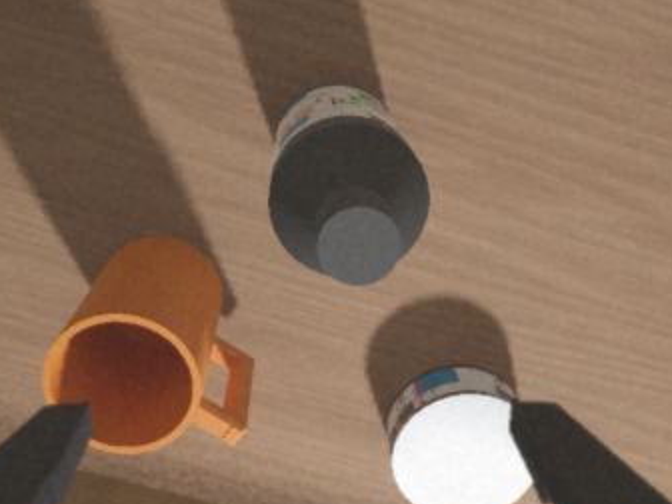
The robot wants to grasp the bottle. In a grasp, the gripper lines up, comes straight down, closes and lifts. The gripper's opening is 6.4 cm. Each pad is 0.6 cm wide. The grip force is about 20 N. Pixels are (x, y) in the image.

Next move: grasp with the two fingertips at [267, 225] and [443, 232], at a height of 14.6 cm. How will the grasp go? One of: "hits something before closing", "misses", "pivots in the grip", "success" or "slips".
success
